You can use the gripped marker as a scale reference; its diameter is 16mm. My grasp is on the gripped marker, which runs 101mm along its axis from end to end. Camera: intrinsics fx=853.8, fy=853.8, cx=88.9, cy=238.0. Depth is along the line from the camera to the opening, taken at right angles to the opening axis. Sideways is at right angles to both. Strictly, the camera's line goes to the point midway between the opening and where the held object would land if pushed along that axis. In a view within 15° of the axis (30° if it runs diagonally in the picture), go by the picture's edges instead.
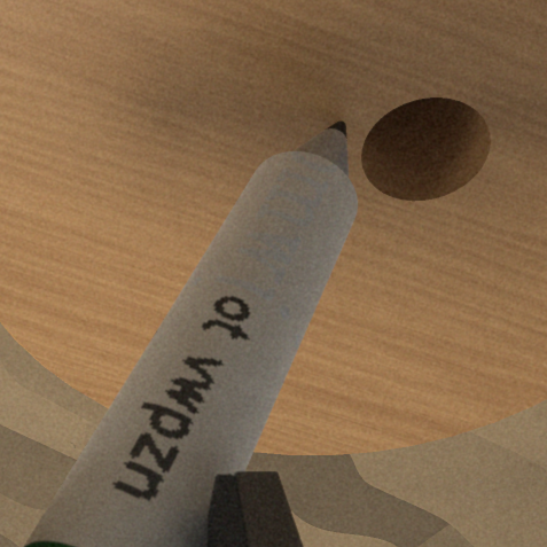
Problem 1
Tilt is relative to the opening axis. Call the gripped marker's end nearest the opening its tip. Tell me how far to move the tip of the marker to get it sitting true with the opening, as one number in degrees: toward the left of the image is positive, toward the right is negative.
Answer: 19°
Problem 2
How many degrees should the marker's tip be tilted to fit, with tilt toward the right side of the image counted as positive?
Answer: -19°
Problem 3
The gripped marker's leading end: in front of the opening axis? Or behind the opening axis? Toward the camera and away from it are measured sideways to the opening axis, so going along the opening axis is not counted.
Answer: in front
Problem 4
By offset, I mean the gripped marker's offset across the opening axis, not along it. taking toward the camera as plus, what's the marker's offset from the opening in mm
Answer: +10 mm
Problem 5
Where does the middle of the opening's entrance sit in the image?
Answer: [424, 151]
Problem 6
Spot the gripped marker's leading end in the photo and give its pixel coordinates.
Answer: [341, 124]
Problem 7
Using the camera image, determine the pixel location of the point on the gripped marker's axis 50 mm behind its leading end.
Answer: [239, 318]
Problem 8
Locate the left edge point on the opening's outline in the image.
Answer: [363, 169]
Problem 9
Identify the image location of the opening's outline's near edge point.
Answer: [411, 101]
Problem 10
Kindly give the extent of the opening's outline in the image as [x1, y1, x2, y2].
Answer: [361, 97, 490, 200]
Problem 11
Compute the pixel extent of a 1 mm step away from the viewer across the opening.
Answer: 4.9
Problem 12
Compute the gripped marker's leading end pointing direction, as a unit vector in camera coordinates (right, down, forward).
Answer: [0.46, -0.58, 0.68]
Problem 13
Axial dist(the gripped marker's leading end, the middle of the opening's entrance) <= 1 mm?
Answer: yes
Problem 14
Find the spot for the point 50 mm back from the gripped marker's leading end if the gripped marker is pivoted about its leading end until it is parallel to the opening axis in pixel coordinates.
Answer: [389, 340]
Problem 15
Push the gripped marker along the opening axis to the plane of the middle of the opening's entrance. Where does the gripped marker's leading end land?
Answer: [340, 123]
